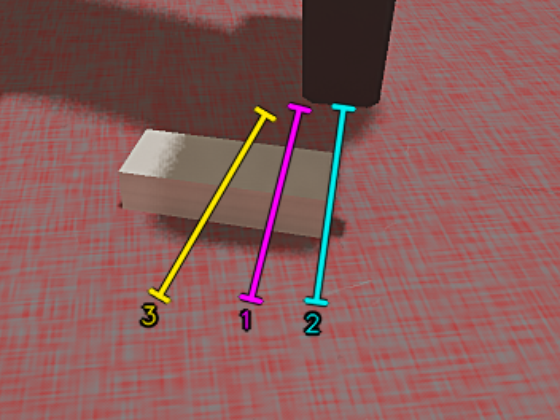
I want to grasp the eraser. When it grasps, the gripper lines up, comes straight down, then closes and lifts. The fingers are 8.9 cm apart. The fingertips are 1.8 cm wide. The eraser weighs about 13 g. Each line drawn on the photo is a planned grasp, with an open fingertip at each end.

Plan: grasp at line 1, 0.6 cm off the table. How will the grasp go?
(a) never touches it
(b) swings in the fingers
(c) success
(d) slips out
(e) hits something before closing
c
